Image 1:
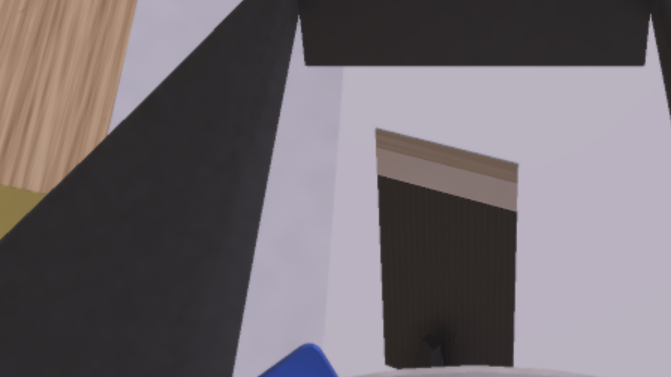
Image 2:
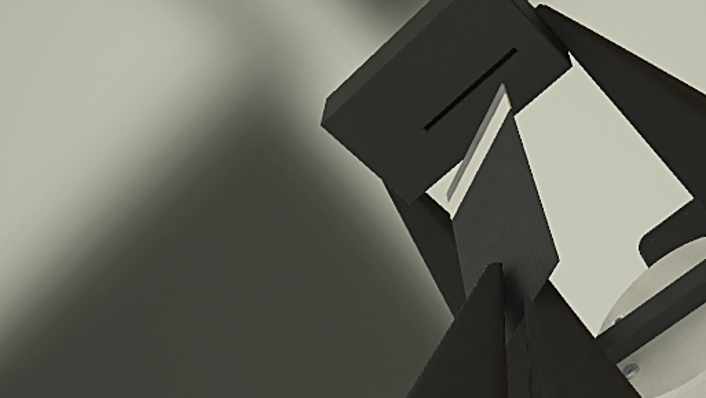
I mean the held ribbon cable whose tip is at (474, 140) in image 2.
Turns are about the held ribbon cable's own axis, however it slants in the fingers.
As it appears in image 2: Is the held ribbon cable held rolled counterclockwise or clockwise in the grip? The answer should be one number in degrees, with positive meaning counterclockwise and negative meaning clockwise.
-29
